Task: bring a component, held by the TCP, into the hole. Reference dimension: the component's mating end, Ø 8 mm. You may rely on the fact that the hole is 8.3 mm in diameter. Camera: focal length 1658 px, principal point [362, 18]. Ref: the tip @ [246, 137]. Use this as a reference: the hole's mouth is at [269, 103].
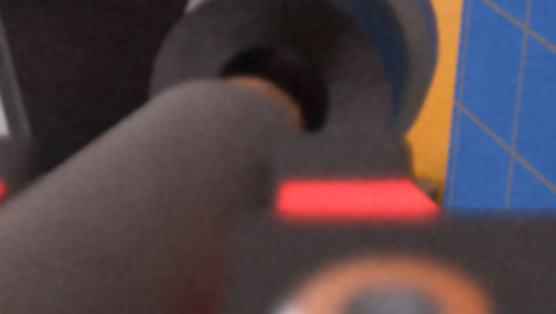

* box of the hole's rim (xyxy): [212, 46, 327, 160]
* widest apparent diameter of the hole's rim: 117 px
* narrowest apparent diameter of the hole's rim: 111 px
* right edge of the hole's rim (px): [327, 105]
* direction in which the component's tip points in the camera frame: [0.08, -0.10, 0.99]
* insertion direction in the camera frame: [0.13, -0.19, 0.97]
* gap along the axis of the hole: 9.3 mm
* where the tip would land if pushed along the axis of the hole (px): [271, 103]
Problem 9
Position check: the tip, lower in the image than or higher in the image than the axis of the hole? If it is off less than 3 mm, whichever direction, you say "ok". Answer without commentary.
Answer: ok
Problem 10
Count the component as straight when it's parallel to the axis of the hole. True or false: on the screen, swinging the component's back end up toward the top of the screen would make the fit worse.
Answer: True
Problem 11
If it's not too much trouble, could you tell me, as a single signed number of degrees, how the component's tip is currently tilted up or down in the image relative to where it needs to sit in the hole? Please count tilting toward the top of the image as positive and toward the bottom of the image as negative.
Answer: -5°
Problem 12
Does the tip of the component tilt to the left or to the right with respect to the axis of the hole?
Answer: left
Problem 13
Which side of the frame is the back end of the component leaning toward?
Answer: Right
